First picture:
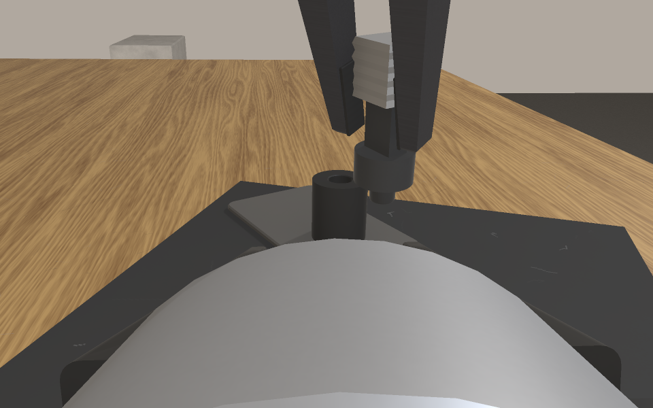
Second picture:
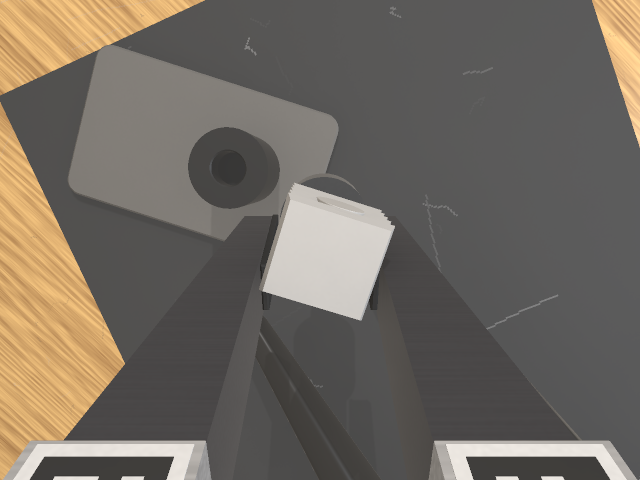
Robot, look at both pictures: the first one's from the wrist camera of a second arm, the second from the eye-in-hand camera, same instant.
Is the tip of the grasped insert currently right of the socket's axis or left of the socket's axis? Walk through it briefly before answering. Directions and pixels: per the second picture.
Tip at [323, 209], socket at [227, 168]
Gap along the axis ≈ 2.1 mm
Pushed straight in, it lands at [323, 208]
Its miss has a component of 95.3 px right
Scale that way ≈ 3.31 px/mm
Offset = 95.3 / 3.31 = 28.8 mm
=> Right

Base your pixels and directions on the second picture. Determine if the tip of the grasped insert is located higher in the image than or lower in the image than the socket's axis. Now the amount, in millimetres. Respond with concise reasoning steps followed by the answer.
Tip at [323, 209], socket at [227, 168]
Gap along the axis ≈ 2.1 mm
Pushed straight in, it lands at [323, 208]
Its miss has a component of 40.4 px down in the image
Scale that way ≈ 3.34 px/mm
Offset = 40.4 / 3.34 = 12.1 mm
=> Lower, 12.1 mm

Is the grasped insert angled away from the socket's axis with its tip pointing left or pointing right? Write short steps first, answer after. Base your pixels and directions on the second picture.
Tip at [323, 209]
50 mm back along its center line: [325, 248]
If it were straight, that would be at [313, 227]
The difference has a component of 11.6 px right
At about 5.24 px/mm, that's 11.6 / 5.24 = 2.2 mm
Its back end leans asin(2.2 / 50) = 3° that way, so its tip points left
=> Left

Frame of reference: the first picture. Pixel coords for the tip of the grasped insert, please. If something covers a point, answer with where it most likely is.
[382, 198]

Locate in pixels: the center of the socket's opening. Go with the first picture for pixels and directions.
[340, 178]

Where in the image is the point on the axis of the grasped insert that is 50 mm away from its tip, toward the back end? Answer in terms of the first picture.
[390, 67]

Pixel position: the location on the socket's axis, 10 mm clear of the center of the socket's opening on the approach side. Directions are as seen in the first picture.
[341, 156]

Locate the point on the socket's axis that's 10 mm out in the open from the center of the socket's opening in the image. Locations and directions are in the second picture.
[219, 167]

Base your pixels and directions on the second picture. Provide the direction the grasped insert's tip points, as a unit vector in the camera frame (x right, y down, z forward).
[0.00, -0.21, 0.98]

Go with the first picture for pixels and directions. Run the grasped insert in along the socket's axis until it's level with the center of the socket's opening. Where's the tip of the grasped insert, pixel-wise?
[381, 203]
